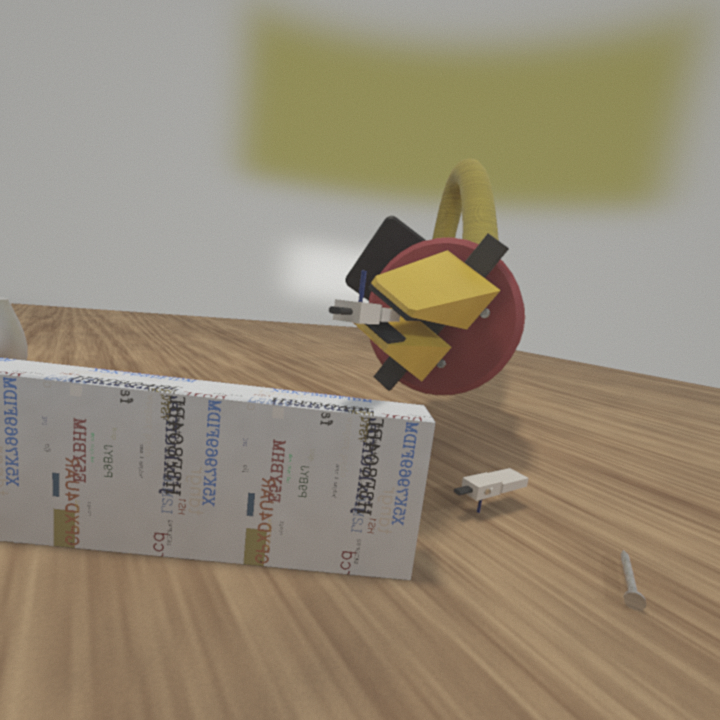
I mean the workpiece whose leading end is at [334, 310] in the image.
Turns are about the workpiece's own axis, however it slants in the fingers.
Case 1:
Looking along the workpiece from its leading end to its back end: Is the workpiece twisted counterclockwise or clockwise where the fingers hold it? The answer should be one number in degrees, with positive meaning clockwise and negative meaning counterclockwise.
-31
